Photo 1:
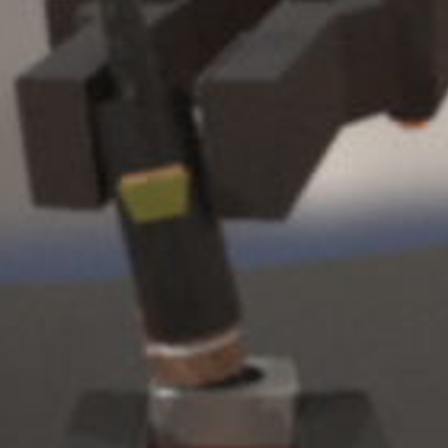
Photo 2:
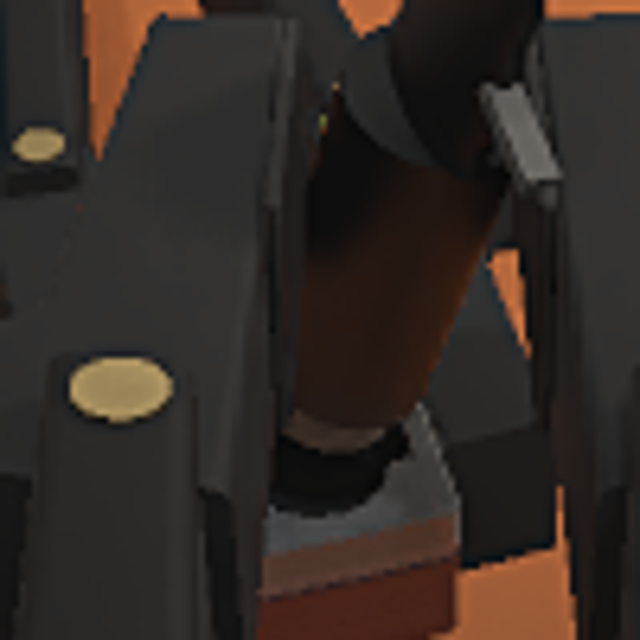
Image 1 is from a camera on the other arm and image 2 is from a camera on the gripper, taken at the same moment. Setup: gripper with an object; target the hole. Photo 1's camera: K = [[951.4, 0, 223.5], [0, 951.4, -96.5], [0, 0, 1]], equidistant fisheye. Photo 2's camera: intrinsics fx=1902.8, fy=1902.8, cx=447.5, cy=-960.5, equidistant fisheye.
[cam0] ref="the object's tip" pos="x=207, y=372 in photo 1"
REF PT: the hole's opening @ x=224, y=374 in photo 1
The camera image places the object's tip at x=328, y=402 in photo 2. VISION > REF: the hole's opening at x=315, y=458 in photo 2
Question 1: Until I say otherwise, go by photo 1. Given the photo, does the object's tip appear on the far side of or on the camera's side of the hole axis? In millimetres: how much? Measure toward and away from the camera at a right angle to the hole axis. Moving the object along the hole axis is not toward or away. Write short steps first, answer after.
Photo 1: tip at x=207, y=372, hole at x=224, y=374
Photo 2: tip at x=328, y=402, hole at x=315, y=458
Let g be the gap along the axis, d the offset away from photo 1's camera, and s the offset to the right in photo 1
s ≈ -2.1 mm
In photo 1 it looks 0.3 mm out along the axis: 0.95 g + 0.31 d = 0.3
In photo 2 it looks 4.4 mm out along the axis: 0.51 g - 0.85 d - 0.17 s = 4.4
Solving: g = 1.6 mm, d = -3.8 mm
Answer: Camera's side, 3.8 mm

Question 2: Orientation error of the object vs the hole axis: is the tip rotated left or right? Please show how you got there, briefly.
Tip at x=207, y=372
30 mm back along its center line: x=151, y=144
If it were straight, that would be at x=207, y=139
The difference has a component of 55.5 px left
At about 8.15 px/mm, that's 55.5 / 8.15 = 6.8 mm
Its back end leans asin(6.8 / 30) = 13° that way, so its tip points right
Answer: Right

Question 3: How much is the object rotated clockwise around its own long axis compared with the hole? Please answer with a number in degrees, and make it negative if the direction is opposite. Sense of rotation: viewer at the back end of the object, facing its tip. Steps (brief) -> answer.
Across its tip, its midline runs from x=165, y=380 to x=250, y=363
Matched to the hole, that would run from x=165, y=380 to x=250, y=362
So it's rolled about 2° clockwise
Answer: 2

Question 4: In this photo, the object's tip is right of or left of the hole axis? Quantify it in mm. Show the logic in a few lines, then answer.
Tip at x=207, y=372, hole at x=224, y=374
Gap along the axis ≈ 1.6 mm
Pushed straight in, it lands at x=207, y=383
Its miss has a component of 16.5 px left
Scale that way ≈ 7.89 px/mm
Offset = 16.5 / 7.89 = 2.1 mm
Answer: Left, 2.1 mm
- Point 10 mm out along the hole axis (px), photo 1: x=224, y=301
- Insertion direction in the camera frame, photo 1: [0.00, 0.98, -0.17]
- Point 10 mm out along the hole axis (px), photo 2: x=310, y=391
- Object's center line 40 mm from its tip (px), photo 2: x=450, y=55
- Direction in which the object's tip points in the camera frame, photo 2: [-0.22, 0.95, 0.23]
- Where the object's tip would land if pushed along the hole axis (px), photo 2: x=329, y=413
